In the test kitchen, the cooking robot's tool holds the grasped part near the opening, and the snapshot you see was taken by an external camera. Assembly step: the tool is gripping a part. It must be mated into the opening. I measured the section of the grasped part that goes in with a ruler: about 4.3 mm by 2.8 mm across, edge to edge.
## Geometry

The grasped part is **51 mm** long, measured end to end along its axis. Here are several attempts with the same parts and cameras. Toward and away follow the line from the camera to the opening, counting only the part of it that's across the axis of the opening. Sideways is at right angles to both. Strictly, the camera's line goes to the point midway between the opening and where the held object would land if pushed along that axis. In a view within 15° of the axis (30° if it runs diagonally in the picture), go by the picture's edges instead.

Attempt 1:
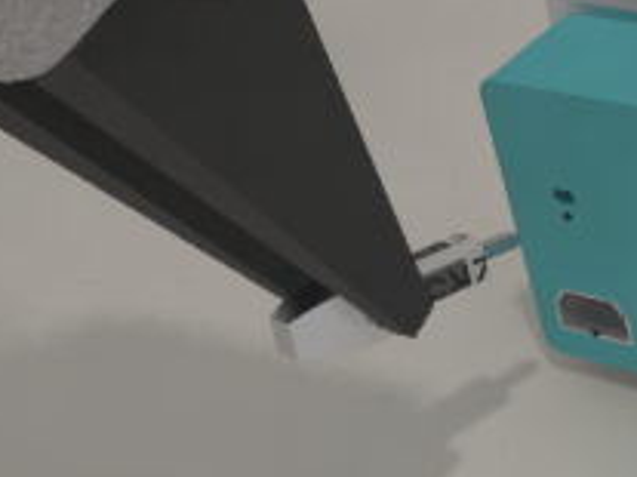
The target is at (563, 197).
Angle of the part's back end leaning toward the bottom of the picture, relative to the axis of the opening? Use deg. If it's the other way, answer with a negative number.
-18
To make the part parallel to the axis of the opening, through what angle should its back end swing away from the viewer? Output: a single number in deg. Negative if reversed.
-5
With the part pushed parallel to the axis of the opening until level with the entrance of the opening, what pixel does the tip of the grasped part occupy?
(544, 210)

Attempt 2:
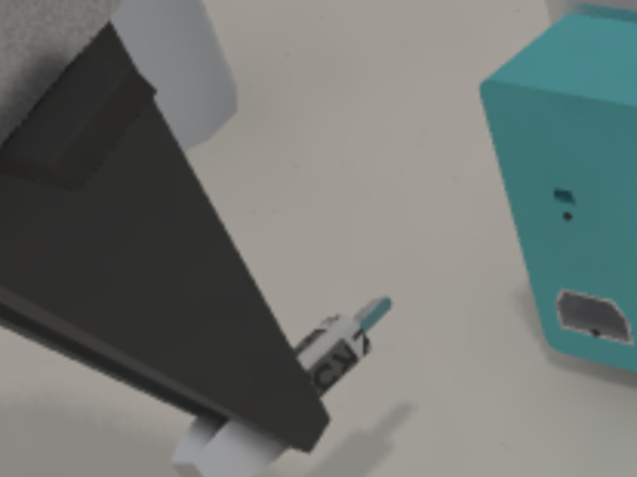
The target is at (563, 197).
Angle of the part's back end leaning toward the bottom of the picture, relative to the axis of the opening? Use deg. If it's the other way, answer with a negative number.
0
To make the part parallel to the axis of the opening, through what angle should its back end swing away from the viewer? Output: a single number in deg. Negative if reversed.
-2
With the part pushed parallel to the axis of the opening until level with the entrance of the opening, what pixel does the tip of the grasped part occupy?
(472, 221)

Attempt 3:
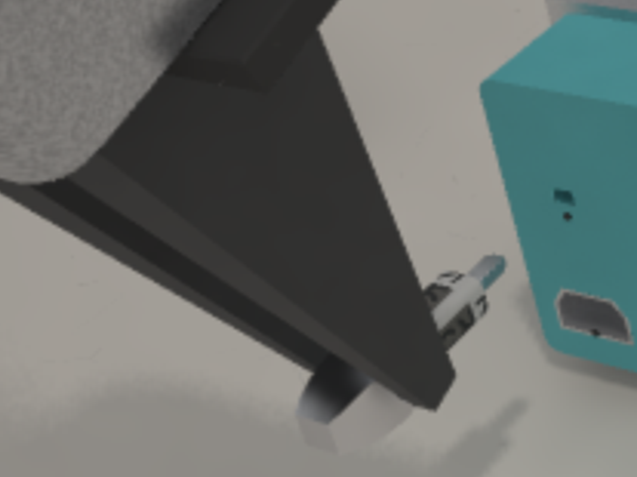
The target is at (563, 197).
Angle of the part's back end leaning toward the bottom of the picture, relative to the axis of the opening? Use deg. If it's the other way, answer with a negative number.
0
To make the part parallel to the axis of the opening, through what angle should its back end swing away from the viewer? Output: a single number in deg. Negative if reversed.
0
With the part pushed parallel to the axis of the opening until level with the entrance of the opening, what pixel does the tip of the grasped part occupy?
(563, 197)

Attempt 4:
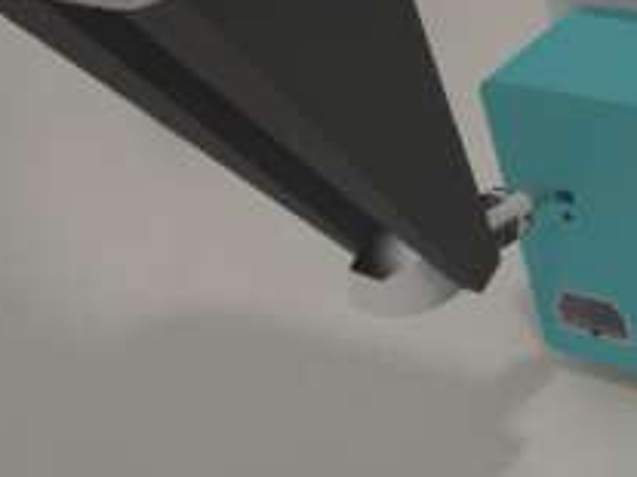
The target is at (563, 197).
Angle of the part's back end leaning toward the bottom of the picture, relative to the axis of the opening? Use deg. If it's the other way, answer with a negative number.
-10
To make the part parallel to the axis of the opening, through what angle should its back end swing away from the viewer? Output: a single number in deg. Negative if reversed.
9
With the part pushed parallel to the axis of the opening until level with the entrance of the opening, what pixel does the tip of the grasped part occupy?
(553, 183)

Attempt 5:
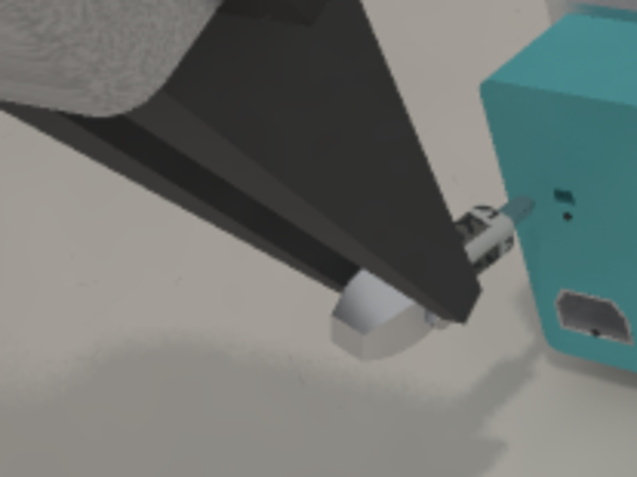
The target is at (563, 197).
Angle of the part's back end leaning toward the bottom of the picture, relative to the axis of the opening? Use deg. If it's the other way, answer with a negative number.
-5
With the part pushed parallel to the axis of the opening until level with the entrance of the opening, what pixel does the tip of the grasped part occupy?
(537, 193)

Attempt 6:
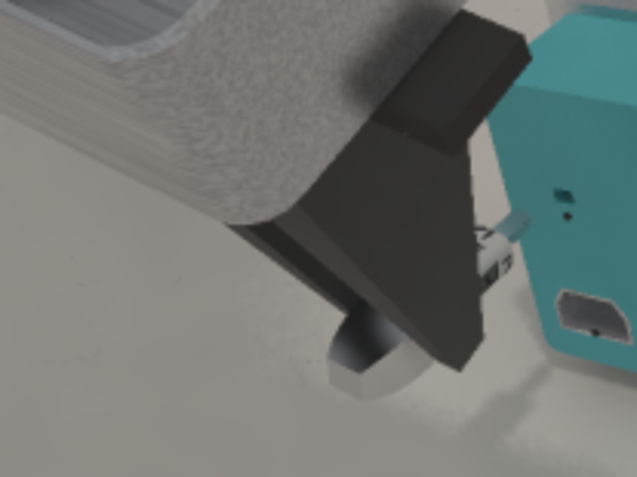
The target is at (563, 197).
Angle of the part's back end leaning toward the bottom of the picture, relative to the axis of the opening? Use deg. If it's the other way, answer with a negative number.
-1
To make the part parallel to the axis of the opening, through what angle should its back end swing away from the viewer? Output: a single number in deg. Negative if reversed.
-1
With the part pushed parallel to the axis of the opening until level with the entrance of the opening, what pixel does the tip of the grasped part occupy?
(559, 183)

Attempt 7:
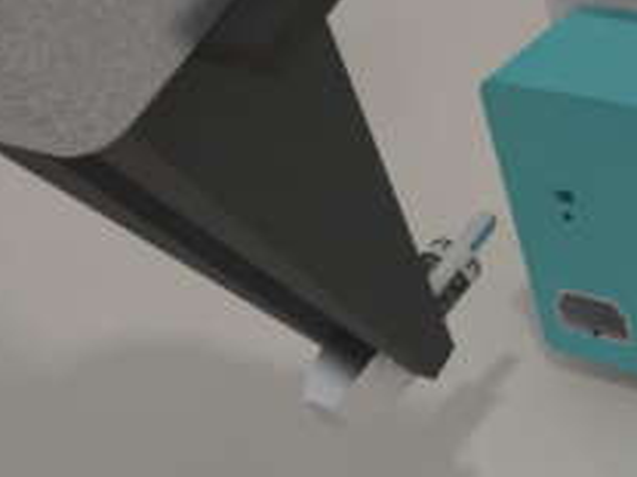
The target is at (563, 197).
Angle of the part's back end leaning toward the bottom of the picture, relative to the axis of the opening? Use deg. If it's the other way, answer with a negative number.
7
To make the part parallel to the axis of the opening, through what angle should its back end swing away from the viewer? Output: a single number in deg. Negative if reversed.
-10
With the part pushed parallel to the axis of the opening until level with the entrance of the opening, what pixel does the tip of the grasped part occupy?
(520, 187)
